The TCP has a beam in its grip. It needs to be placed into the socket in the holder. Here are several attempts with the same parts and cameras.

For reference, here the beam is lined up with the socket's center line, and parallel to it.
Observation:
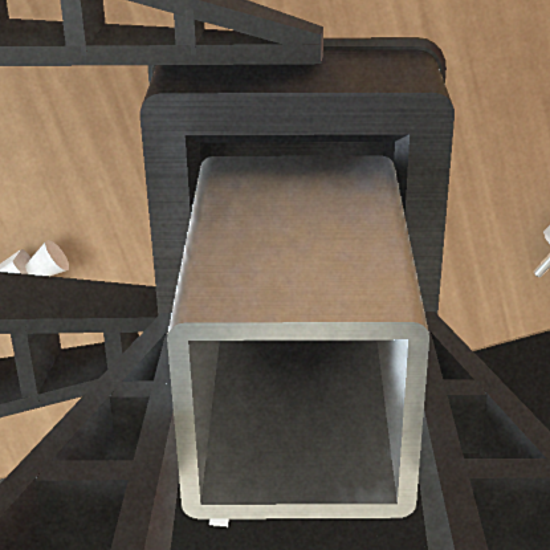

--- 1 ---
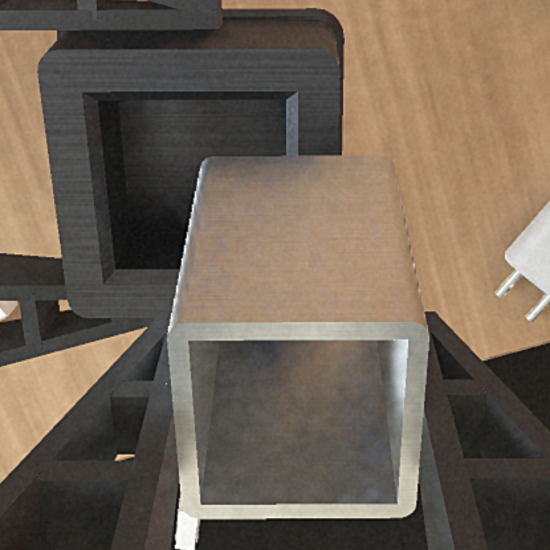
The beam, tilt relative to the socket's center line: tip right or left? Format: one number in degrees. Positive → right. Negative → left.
-1
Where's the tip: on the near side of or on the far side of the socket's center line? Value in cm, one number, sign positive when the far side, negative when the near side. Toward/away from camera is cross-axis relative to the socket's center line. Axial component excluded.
0.19
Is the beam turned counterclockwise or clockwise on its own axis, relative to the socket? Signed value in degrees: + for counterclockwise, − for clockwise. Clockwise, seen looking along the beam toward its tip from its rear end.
0
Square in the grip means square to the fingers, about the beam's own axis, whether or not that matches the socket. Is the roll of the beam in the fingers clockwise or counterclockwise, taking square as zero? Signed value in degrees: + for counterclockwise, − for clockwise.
0
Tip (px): (297, 242)
